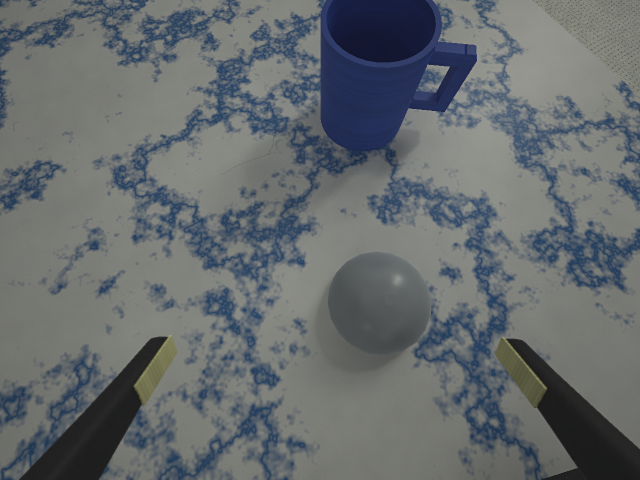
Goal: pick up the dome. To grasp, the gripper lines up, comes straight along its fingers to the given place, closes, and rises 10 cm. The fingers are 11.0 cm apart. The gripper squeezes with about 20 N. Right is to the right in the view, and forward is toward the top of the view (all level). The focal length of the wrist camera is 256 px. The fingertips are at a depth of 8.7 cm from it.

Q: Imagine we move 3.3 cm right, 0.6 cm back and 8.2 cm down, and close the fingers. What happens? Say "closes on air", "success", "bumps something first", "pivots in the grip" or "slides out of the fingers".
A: slides out of the fingers
